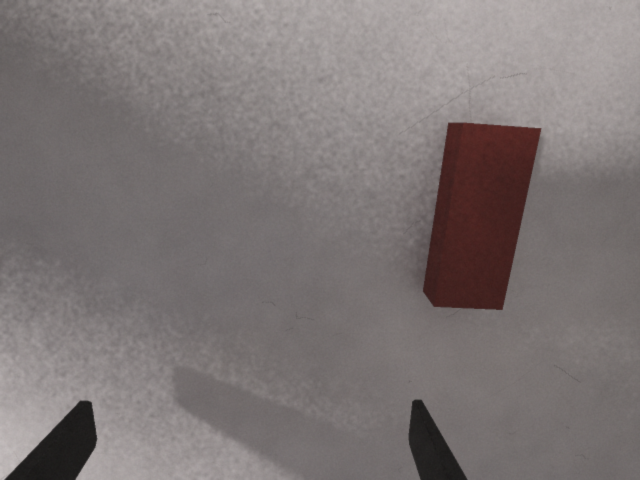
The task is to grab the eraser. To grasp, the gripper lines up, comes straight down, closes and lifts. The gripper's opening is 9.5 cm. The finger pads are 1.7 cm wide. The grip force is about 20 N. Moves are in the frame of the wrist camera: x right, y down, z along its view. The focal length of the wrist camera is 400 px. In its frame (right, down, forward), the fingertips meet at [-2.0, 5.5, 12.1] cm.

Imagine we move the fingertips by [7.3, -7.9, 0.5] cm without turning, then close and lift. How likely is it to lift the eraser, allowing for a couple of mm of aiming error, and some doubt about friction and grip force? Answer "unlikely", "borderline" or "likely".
likely
